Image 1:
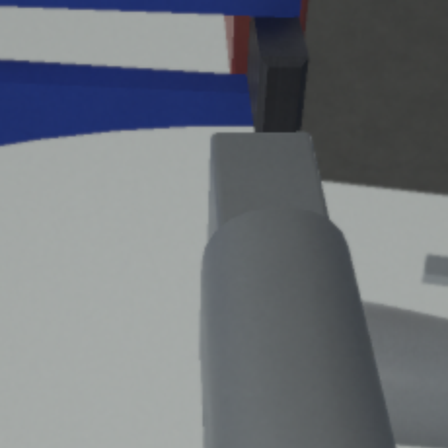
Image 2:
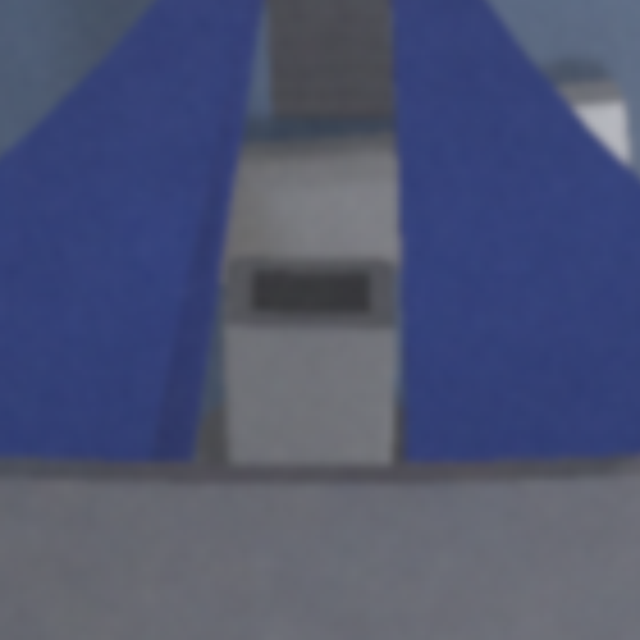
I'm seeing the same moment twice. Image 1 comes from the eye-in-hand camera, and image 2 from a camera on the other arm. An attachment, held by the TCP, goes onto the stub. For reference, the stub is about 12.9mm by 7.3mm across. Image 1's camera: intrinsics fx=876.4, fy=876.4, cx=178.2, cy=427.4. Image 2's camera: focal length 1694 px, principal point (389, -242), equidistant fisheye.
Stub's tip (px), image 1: (281, 101)
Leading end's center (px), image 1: (256, 193)
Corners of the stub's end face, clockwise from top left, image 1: (267, 67), (301, 67), (294, 133), (262, 134)
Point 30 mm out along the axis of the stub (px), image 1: (301, 208)
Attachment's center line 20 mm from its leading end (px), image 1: (268, 285)
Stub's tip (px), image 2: (332, 107)
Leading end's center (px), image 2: (310, 291)
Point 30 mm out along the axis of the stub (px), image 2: (339, 322)
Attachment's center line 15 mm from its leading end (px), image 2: (310, 390)
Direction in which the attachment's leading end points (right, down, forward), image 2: [0.02, -0.94, -0.34]
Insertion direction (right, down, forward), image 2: [-0.01, -0.94, -0.33]
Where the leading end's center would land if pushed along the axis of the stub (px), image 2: (304, 132)
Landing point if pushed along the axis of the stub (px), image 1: (247, 119)
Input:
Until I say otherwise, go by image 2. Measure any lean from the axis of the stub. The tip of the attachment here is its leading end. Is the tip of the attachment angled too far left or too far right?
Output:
Too far right
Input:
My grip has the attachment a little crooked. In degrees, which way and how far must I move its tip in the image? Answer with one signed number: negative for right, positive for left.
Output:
2°
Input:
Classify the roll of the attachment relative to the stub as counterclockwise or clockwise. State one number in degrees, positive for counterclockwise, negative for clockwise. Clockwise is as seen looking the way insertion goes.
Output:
0
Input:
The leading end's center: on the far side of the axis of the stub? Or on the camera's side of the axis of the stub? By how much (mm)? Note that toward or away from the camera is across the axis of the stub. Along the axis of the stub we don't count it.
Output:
5.0 mm to the camera's side
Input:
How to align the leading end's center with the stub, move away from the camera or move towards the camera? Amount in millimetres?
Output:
5.0 mm away
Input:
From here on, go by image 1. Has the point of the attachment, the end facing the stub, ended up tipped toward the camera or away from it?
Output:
Toward the camera
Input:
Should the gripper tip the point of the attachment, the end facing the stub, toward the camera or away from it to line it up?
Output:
Away from it
